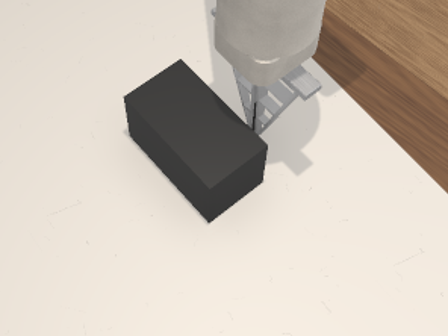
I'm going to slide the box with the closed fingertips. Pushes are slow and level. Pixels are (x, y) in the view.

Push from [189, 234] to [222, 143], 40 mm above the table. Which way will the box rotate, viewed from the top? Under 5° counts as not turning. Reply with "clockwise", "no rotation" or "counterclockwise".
counterclockwise
